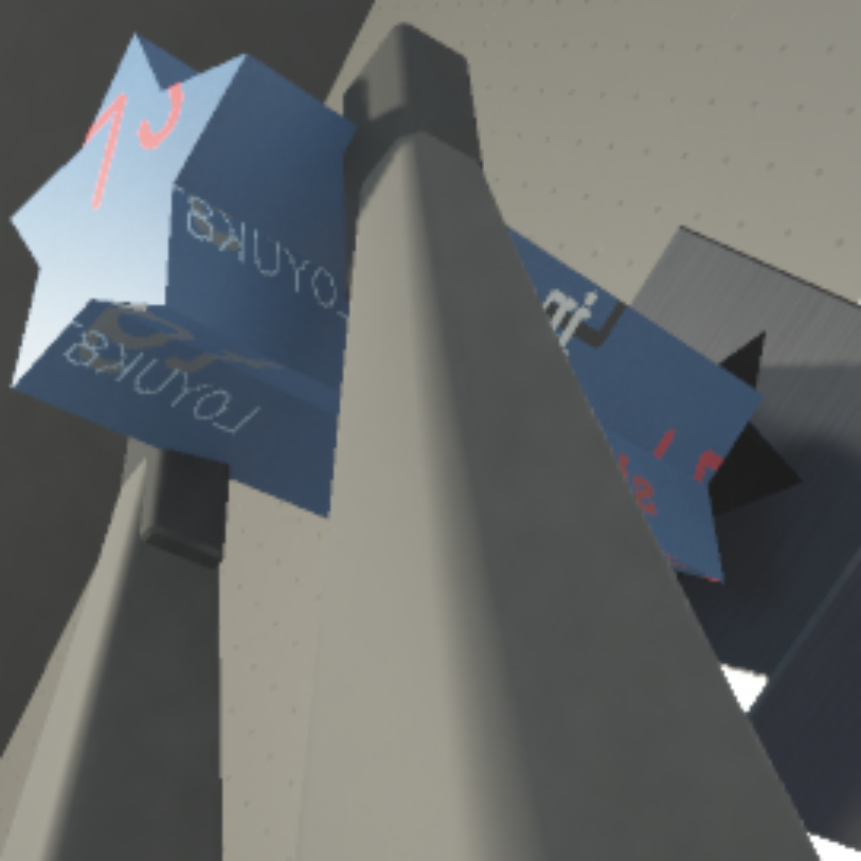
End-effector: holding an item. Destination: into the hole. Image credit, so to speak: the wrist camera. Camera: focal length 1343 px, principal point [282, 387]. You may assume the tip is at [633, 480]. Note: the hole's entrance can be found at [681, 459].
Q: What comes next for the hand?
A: Swing the item's rear end 7.7° away from the camera, pivoting on its tip. Twist it 27.8° counterclockwise, as seen from its rear end. Move the item 5 mm up in the image and 2 mm away from the camera. Then guide it straight in.
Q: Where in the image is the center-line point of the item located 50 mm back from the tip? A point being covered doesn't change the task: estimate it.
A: [342, 323]
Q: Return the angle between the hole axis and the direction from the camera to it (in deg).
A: 46.6°
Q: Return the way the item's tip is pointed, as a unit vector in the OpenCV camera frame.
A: [0.74, 0.35, 0.58]
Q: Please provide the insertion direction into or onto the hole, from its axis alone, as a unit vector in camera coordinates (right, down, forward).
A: [0.80, 0.38, 0.46]
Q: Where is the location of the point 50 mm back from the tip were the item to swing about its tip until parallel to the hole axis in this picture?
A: [308, 314]
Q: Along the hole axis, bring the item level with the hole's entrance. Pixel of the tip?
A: [673, 500]
